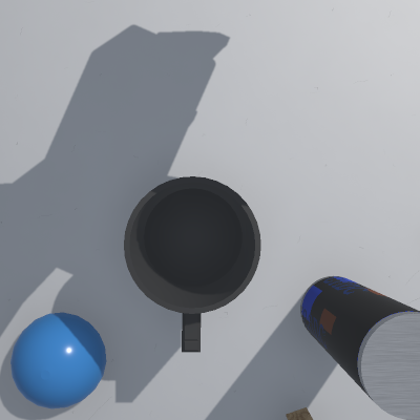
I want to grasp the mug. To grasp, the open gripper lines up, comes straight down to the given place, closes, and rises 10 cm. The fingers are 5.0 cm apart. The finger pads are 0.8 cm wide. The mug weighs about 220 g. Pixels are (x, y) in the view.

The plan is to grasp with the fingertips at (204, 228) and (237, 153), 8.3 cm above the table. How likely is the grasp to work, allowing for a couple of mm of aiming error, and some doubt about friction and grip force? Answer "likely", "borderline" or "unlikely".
borderline
